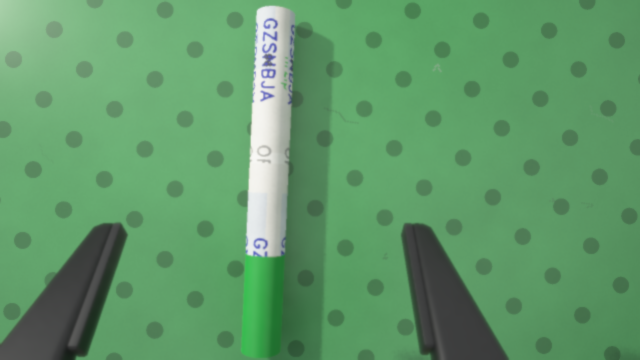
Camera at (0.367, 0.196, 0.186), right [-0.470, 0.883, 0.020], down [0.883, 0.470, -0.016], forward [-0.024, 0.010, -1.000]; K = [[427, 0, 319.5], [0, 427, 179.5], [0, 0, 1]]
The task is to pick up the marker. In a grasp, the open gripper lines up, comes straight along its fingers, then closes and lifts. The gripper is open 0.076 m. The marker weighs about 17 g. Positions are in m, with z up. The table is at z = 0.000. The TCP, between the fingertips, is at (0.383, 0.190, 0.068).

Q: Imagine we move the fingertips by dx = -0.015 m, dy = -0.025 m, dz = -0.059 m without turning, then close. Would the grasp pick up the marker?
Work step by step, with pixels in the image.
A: Open fingertips: (151, 154) and (336, 154)
Their height above the table: 0.010 m
Way in: clear.
The fingers overlap it by 0.013 m from their tips.
Width at the pads: 0.015 m
Once gripped, the pads press on it about 5° from head-on.
Weight: about 17 g
Center of mass: (268, 182)
The pads can hold that.
Answer: Yes.

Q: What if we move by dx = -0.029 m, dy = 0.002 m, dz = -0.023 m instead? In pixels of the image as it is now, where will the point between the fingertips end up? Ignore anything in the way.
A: (319, 145)

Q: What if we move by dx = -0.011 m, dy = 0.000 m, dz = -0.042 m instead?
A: (290, 191)

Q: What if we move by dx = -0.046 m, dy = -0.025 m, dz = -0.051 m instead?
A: (279, 83)

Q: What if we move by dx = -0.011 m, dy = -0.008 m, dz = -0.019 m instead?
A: (265, 178)

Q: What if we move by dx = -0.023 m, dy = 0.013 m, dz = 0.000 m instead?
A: (346, 174)

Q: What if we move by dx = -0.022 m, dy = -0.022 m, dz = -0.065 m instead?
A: (260, 143)

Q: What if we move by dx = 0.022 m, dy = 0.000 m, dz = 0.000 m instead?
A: (226, 300)

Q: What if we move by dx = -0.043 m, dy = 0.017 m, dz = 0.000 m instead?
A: (391, 119)
